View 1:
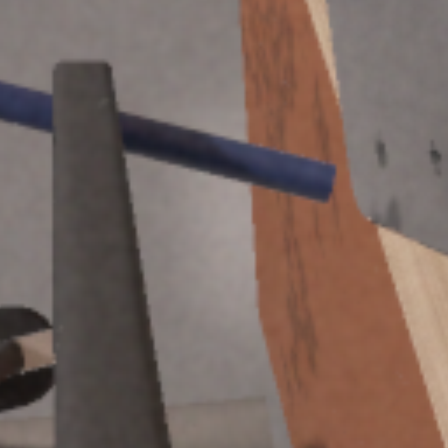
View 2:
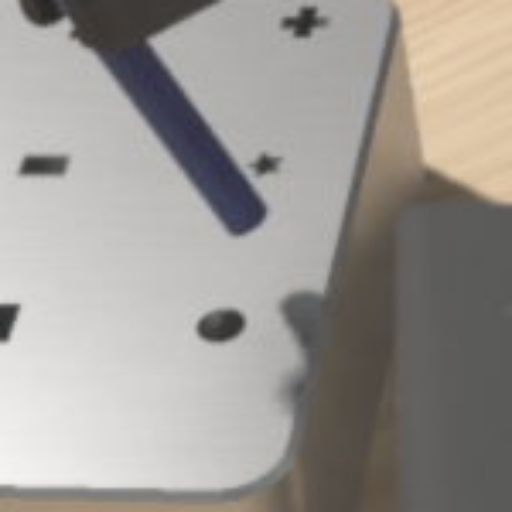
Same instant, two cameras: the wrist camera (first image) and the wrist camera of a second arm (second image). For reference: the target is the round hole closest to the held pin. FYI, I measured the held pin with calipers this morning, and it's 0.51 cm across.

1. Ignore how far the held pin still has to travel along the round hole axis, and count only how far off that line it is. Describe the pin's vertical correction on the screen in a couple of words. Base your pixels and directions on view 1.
Move it up
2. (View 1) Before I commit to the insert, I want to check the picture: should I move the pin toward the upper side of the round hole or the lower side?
Move it toward the upper side in the picture.
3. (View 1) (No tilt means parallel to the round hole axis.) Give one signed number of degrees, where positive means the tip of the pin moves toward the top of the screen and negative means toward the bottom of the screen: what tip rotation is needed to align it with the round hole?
21
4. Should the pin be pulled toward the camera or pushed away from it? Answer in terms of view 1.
pushed
